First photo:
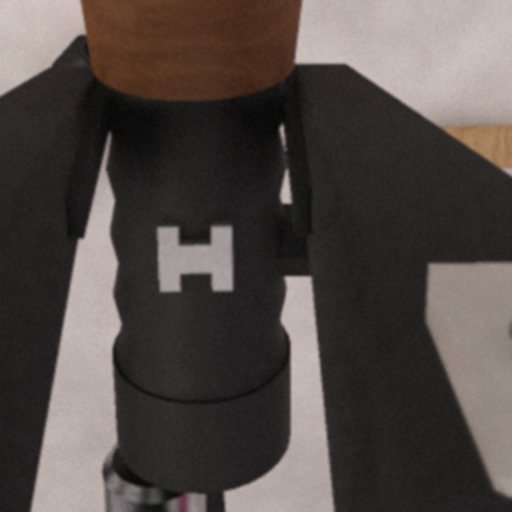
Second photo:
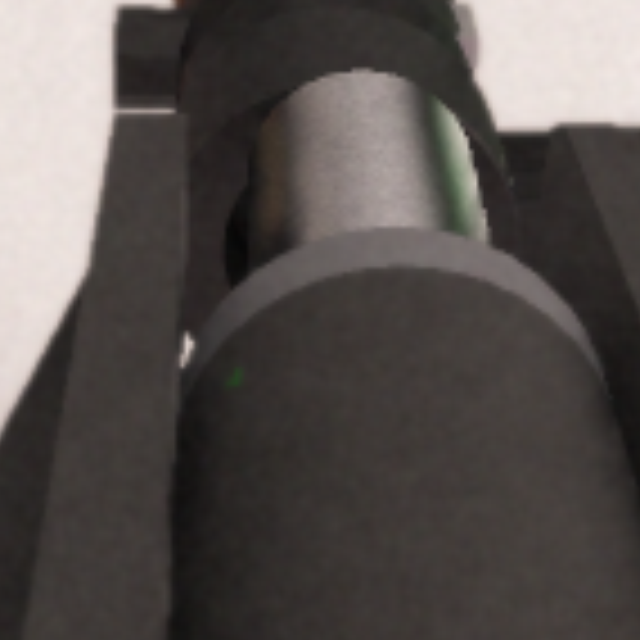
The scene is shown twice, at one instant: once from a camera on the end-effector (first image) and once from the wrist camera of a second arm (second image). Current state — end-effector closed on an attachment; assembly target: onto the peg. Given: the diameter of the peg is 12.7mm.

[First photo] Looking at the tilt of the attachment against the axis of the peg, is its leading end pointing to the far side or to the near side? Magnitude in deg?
0°
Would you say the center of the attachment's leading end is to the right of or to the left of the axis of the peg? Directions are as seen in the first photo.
Right
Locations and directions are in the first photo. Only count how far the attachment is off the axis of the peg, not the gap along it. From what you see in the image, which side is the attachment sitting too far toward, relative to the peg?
The right
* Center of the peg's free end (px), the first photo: (153, 458)
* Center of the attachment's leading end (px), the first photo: (204, 433)
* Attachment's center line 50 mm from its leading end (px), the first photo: (193, 54)
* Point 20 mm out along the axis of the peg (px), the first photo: (146, 319)
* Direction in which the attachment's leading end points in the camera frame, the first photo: [0.01, 0.94, 0.34]
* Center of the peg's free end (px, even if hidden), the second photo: (358, 169)
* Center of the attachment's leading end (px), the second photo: (339, 250)
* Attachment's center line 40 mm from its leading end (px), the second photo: (318, 25)
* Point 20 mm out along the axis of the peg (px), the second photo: (344, 49)
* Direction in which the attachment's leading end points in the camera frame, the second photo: [0.01, 0.37, -0.93]
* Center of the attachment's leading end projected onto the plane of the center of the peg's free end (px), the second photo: (342, 272)
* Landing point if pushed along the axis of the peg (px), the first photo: (204, 453)
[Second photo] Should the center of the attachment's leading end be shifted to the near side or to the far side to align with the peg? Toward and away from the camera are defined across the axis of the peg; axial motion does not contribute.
Near side
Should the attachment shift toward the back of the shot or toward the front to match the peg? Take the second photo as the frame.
Toward the front
